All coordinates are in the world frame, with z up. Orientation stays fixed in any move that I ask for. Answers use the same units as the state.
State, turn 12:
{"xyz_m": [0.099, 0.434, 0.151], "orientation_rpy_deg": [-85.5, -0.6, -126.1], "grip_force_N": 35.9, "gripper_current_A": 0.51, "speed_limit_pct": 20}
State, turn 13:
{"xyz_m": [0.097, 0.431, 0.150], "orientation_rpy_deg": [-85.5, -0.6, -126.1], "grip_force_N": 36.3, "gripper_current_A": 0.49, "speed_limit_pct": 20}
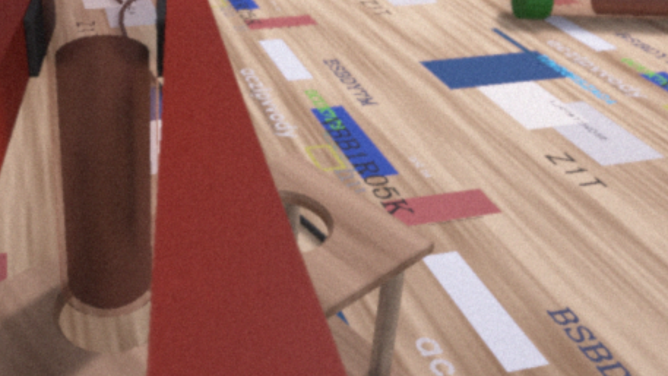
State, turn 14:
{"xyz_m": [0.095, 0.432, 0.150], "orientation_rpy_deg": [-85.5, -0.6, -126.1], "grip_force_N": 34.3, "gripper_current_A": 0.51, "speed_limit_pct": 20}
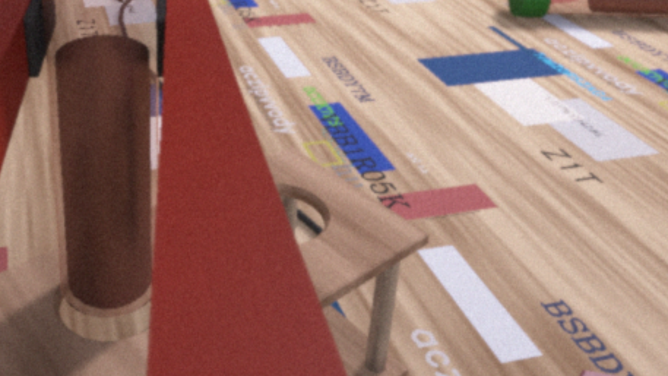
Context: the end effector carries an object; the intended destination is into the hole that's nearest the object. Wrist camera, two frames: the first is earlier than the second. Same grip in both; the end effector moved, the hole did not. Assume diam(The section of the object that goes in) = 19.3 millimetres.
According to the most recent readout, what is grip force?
34.3 N
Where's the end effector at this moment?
[0.095, 0.432, 0.150]
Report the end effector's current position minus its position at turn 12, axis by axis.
[-0.004, -0.002, -0.001]
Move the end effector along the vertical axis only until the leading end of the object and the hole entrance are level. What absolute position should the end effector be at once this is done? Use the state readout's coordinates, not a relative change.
[0.095, 0.432, 0.147]
